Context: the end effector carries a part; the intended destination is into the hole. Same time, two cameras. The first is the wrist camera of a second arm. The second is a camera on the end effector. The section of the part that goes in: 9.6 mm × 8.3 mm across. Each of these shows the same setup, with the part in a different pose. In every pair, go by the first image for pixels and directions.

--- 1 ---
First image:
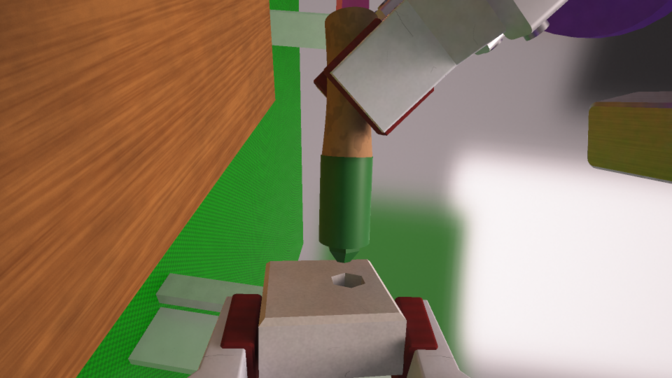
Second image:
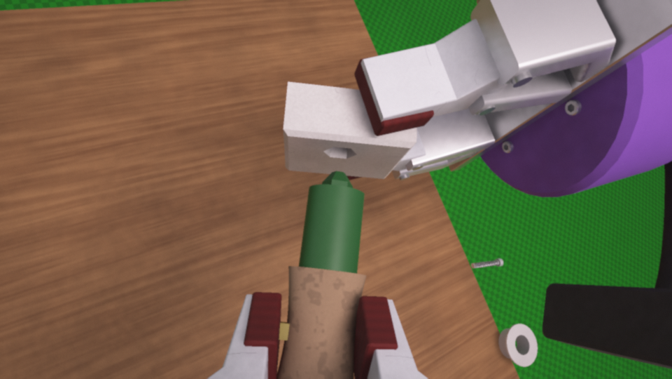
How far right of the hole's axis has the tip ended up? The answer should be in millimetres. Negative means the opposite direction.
-2
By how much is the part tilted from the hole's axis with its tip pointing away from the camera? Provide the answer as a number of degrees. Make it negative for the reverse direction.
-3
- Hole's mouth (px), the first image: (348, 280)
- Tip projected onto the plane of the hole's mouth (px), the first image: (342, 280)
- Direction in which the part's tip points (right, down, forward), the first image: [-0.03, 0.99, 0.14]
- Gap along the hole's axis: 6 mm

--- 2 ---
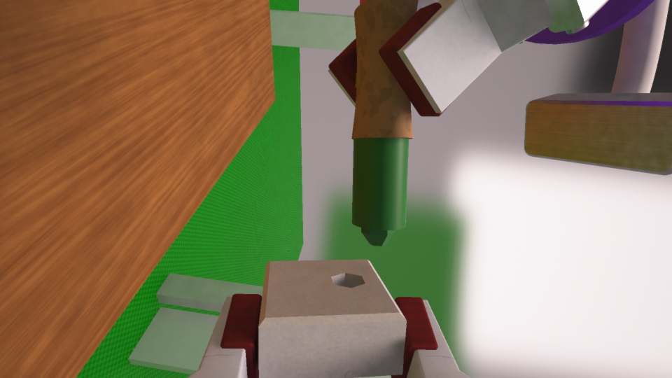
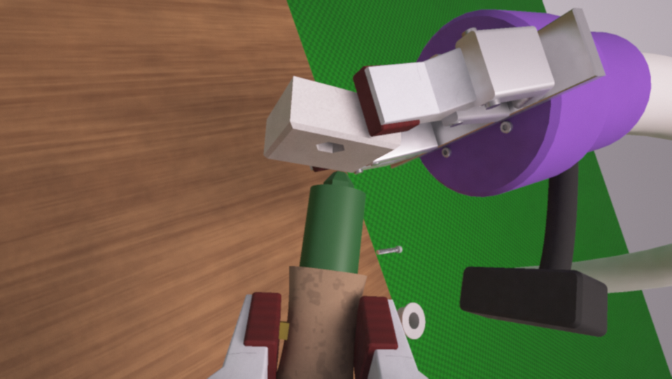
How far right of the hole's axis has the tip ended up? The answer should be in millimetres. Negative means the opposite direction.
8
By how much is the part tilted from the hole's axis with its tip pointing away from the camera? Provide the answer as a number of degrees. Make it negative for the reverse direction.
-4
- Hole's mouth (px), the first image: (348, 280)
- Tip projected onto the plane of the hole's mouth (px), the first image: (375, 279)
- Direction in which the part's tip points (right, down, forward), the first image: [-0.01, 0.99, 0.12]
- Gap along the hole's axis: 11 mm

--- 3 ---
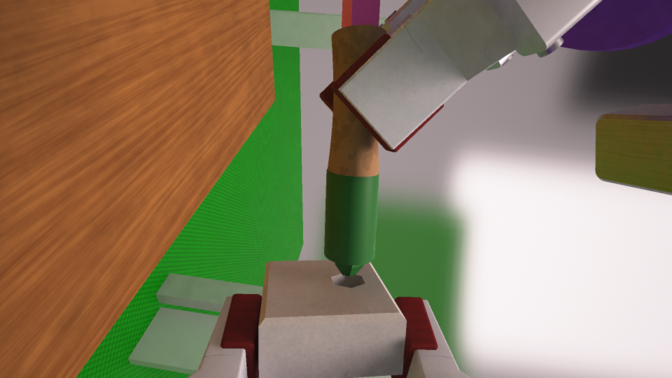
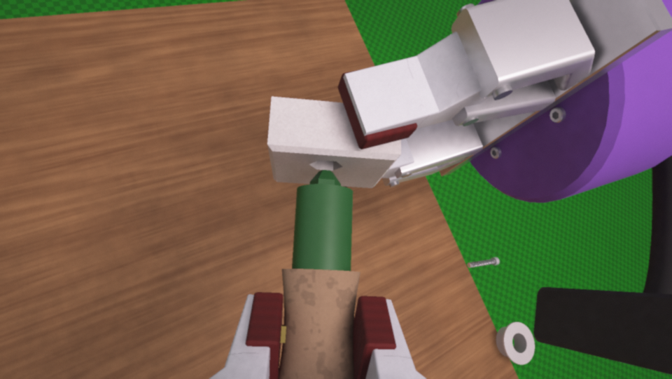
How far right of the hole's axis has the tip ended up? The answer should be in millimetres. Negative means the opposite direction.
0
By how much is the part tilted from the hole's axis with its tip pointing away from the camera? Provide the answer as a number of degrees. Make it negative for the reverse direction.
0
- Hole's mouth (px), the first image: (348, 280)
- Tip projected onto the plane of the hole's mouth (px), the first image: (348, 280)
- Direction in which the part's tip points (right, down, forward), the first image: [-0.03, 0.98, 0.19]
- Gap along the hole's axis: 2 mm

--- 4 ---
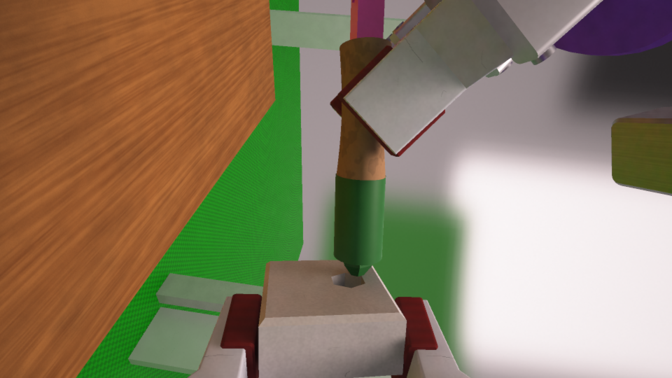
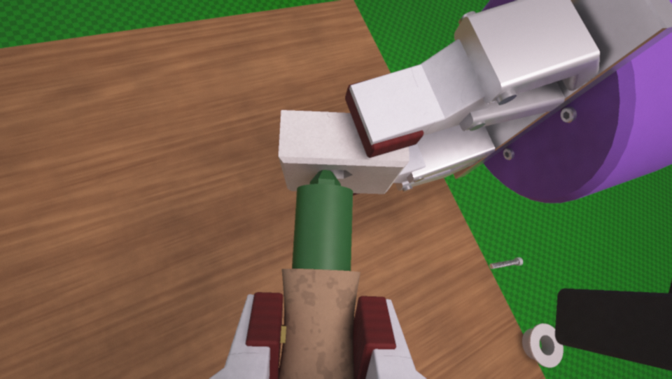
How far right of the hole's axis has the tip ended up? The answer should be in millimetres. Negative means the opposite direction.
3
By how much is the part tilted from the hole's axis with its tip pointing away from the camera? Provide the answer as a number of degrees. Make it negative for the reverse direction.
-1
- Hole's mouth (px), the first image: (348, 280)
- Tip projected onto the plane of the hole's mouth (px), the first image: (356, 274)
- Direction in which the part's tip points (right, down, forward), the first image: [-0.02, 0.98, 0.18]
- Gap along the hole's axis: 0 mm
